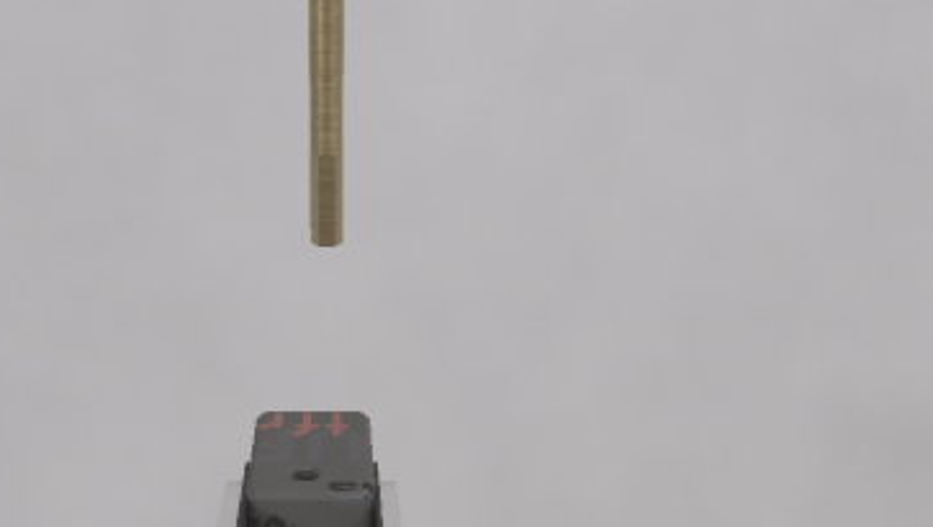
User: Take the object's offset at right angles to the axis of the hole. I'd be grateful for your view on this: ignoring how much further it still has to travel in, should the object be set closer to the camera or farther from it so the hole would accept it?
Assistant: farther
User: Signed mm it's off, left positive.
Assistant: -2.9 mm
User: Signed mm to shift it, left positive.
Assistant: 2.9 mm
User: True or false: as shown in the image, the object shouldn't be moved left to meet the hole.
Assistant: False
